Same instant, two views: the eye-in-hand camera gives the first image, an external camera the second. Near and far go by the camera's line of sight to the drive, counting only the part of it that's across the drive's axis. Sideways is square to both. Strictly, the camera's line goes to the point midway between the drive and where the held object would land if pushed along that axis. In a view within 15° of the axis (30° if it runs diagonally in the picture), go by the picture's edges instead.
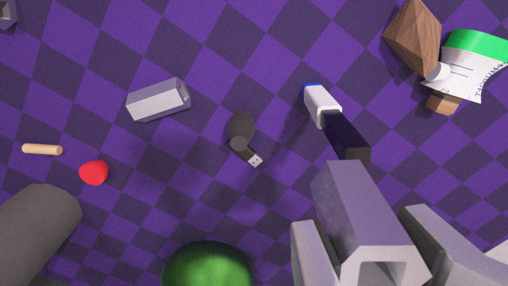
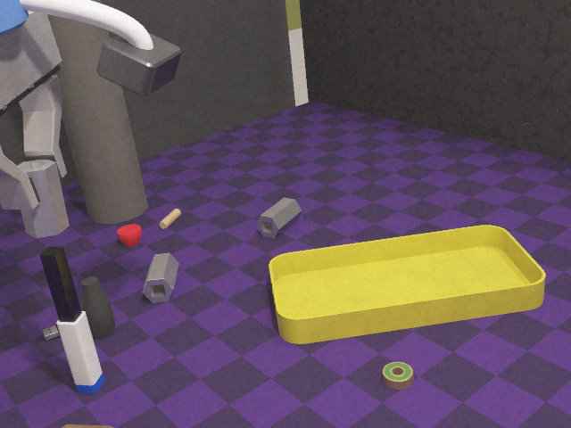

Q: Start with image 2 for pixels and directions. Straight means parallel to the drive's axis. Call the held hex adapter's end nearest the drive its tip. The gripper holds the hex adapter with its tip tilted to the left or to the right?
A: The tip is tilted to the left.
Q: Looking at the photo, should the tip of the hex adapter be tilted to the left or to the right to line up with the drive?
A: To the right.
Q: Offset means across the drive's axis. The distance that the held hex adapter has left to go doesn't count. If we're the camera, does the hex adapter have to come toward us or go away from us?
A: toward us
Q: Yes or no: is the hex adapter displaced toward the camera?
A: No
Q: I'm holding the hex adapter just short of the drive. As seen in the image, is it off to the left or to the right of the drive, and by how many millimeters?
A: To the right, 2 mm
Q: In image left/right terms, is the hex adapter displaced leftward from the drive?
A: No
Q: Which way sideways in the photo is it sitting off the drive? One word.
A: right
